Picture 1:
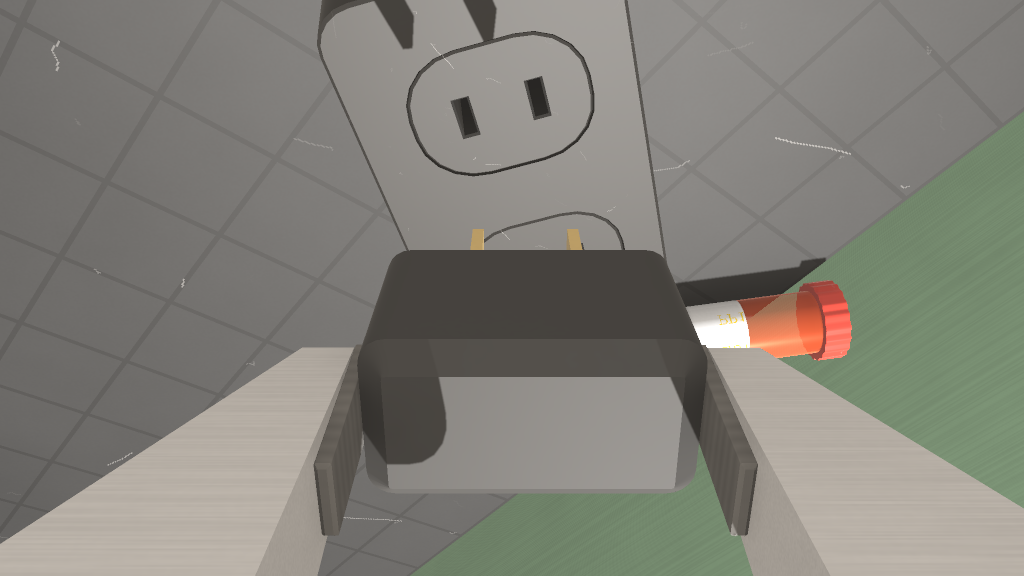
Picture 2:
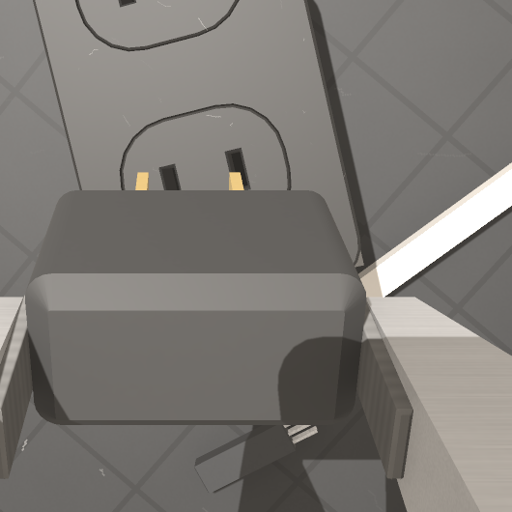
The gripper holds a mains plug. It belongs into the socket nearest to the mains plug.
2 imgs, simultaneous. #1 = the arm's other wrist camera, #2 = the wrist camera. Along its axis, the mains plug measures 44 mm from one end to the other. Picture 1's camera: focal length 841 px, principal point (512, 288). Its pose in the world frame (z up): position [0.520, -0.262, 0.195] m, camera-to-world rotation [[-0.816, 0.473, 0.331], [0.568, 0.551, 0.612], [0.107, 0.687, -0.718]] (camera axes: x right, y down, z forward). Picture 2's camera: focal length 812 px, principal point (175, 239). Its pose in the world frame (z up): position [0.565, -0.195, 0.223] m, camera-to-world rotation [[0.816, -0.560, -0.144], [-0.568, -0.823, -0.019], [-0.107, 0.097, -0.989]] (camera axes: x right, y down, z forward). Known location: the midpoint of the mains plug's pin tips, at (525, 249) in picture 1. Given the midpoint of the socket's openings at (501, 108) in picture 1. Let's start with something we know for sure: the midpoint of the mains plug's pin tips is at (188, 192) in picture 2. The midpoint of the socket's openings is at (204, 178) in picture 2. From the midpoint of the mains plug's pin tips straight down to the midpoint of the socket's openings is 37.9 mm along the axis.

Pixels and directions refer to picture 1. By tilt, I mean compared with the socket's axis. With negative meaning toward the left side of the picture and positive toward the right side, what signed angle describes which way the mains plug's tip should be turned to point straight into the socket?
-3°

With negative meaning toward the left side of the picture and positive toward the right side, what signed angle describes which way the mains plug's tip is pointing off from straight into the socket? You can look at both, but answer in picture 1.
+3°

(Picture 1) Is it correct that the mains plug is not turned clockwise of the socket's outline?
No

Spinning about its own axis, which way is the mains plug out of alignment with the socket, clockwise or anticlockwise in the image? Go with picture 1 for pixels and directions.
It's out clockwise.

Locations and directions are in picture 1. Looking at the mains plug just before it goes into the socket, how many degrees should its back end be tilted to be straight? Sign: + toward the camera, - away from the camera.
-20°

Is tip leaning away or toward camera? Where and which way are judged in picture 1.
away

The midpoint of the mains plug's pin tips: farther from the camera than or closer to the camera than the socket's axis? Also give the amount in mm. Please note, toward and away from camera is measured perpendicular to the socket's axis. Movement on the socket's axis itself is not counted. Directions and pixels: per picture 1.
closer, 1.2 mm

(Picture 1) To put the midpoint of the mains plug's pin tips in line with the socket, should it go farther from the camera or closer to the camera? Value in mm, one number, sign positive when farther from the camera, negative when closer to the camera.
1.2
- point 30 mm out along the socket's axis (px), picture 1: (522, 219)
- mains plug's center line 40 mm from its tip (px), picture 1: (531, 411)
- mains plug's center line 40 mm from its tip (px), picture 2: (194, 344)
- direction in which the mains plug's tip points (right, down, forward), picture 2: [0.00, -0.42, 0.91]
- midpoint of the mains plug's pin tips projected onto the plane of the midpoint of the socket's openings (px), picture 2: (207, 184)
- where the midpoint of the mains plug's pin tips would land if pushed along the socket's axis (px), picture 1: (498, 102)

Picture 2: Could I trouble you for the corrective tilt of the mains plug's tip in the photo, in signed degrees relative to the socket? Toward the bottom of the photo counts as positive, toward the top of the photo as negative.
+19°

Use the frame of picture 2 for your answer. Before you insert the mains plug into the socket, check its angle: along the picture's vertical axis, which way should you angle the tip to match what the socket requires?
Down
